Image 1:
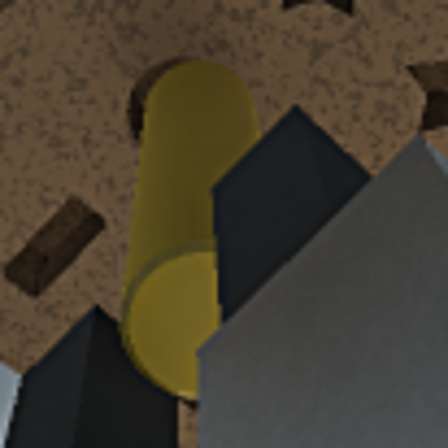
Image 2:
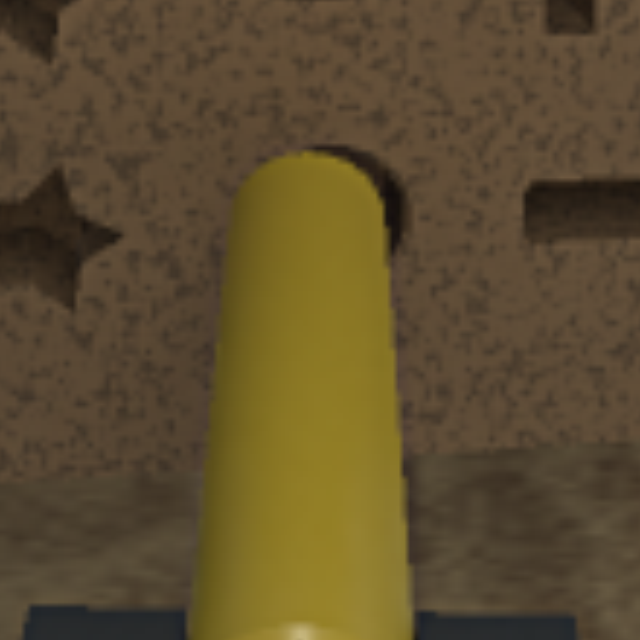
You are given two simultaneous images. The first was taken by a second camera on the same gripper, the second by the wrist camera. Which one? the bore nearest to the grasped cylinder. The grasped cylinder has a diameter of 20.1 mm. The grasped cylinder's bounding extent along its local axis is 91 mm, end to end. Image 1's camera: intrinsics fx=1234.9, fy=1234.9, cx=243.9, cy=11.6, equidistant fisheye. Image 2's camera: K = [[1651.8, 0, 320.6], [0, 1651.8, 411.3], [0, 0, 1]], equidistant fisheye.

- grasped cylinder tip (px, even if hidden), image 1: [200, 113]
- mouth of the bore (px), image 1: [182, 114]
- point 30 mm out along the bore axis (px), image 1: [175, 181]
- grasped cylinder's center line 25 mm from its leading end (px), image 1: [201, 153]
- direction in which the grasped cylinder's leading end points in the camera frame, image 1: [-0.04, -0.18, 0.98]
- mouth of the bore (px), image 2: [329, 223]
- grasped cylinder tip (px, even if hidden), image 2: [307, 218]
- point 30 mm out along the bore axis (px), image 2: [356, 331]
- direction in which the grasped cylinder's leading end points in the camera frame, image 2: [0.00, -0.56, 0.83]
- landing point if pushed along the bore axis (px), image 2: [305, 212]
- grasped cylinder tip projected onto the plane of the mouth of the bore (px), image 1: [200, 109]
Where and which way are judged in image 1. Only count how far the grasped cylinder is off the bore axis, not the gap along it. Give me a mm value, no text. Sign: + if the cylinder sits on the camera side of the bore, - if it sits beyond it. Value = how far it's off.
1.3
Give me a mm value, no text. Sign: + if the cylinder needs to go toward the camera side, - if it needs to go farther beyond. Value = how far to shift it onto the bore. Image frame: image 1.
-1.3
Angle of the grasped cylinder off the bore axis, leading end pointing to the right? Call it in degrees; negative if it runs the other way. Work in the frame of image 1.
-1
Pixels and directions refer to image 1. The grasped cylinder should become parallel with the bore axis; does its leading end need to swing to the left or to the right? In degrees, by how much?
1° right
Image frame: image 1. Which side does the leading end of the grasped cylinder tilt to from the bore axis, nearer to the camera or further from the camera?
further
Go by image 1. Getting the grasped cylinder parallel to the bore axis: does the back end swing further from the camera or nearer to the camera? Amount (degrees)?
6° further
